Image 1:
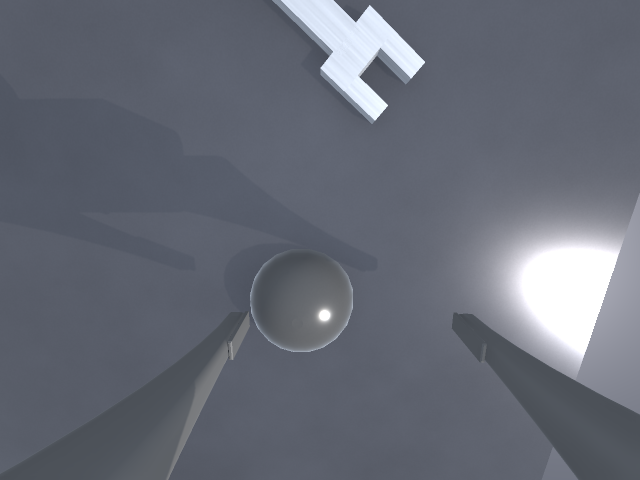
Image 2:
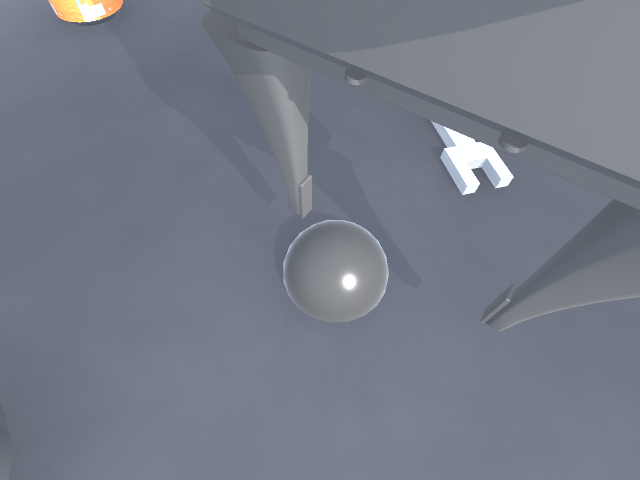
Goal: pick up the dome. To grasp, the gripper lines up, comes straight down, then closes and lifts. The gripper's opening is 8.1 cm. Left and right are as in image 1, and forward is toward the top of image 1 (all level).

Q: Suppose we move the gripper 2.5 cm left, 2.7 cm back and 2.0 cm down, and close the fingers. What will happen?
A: A finger catches its edge, and pushes it aside.

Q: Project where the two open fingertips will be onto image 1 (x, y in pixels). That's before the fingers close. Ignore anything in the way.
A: (211, 347) and (376, 349)
